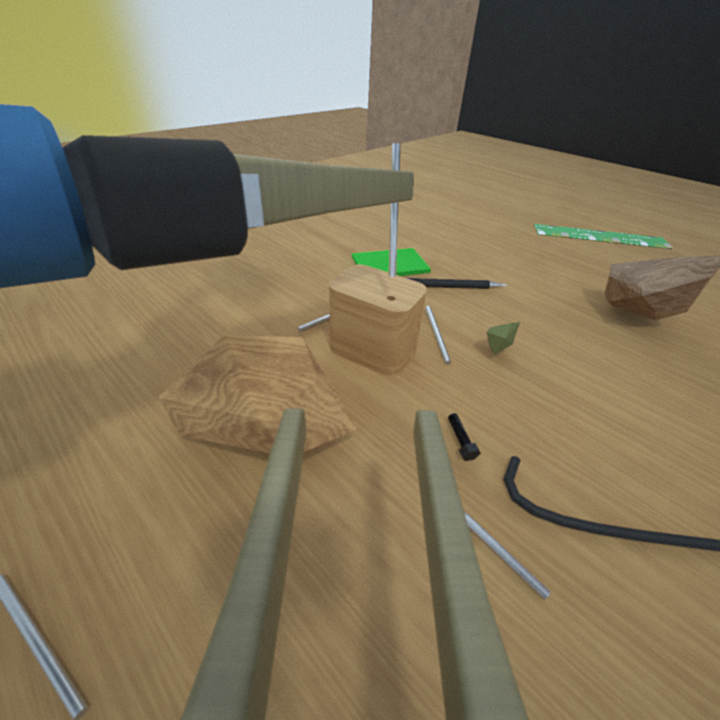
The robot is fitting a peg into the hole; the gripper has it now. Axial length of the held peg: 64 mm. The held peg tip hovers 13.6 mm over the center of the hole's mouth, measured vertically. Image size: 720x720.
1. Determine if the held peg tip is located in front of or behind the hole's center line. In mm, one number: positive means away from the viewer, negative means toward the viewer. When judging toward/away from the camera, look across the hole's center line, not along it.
1.3

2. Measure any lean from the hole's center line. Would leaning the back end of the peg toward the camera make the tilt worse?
No

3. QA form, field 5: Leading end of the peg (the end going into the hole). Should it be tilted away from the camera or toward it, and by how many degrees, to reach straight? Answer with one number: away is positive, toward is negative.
15°

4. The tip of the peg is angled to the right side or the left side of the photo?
It is angled to the right side.

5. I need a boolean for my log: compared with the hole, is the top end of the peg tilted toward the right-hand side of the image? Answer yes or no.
no

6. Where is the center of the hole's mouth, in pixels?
(391, 298)

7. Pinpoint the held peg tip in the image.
(392, 275)

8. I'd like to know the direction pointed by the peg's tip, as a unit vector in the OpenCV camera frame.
[0.01, 0.90, 0.44]

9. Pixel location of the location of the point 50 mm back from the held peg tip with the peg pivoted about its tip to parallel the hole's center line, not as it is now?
(402, 180)

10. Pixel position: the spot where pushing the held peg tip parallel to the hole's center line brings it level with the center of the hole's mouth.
(390, 296)
